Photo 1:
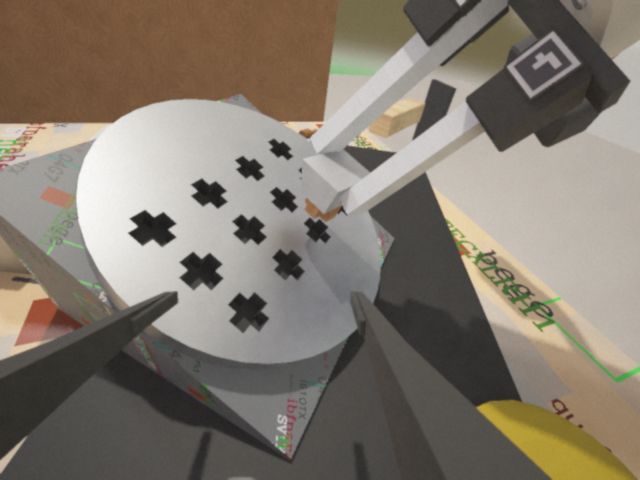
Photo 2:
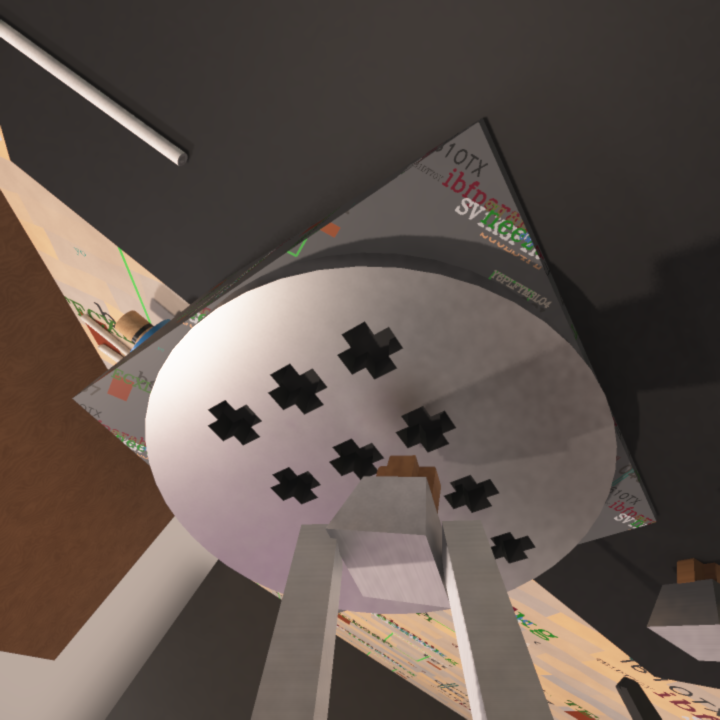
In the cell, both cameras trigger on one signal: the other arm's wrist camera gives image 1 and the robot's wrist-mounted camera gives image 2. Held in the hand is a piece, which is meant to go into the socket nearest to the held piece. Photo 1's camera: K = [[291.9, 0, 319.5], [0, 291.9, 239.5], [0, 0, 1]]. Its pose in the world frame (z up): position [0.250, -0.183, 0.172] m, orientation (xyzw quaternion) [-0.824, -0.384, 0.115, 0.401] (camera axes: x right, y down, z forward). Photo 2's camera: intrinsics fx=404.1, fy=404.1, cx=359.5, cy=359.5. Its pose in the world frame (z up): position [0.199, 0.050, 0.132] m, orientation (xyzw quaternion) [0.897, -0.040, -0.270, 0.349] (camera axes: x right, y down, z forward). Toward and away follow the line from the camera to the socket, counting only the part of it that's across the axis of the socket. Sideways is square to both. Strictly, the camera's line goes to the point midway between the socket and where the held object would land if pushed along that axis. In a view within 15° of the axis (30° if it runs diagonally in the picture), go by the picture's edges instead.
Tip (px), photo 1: [319, 210]
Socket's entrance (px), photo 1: [317, 230]
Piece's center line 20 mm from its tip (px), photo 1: [331, 186]
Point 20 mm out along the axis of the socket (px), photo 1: [333, 214]
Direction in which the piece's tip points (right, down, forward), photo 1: [-0.36, 0.63, 0.69]
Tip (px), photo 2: [409, 474]
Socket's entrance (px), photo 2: [425, 430]
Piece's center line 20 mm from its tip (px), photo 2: [399, 526]
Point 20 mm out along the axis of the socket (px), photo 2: [429, 469]
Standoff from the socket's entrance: 16.3 mm
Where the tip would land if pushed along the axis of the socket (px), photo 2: [408, 442]
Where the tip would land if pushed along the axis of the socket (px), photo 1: [307, 223]
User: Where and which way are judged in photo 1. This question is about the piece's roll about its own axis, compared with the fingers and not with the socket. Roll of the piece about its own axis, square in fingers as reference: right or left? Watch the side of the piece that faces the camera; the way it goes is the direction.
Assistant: Right
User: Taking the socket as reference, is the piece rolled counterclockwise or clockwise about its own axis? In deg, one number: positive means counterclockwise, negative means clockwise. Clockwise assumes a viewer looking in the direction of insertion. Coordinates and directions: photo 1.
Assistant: -17
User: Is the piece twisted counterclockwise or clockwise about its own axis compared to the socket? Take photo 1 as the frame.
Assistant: Clockwise
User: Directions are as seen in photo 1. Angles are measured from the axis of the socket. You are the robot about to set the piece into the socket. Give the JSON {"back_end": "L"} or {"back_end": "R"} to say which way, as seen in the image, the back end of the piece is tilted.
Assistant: {"back_end": "L"}
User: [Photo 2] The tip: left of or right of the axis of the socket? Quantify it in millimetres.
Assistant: 6.6 mm left
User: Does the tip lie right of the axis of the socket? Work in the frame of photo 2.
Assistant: No
